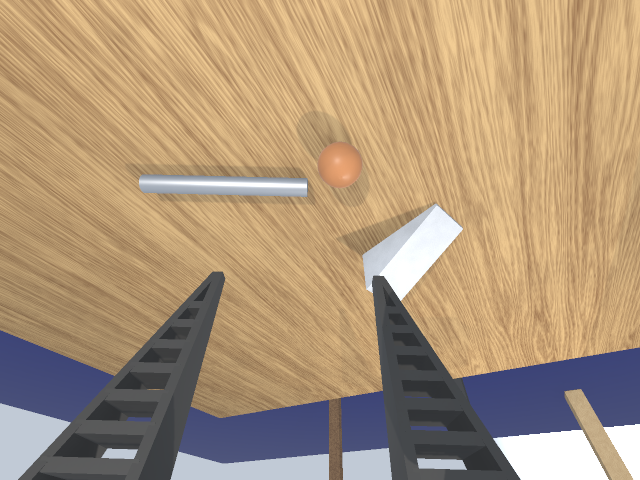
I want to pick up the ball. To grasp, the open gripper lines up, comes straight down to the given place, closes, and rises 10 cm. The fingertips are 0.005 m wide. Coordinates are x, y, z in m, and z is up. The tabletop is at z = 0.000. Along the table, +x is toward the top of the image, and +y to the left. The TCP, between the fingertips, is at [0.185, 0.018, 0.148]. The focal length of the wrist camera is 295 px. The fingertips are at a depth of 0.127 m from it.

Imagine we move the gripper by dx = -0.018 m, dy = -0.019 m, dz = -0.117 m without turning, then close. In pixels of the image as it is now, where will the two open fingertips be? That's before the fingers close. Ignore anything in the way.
[293, 171] and [378, 173]

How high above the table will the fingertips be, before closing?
0.031 m

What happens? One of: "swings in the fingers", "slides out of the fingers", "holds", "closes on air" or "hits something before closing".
slides out of the fingers
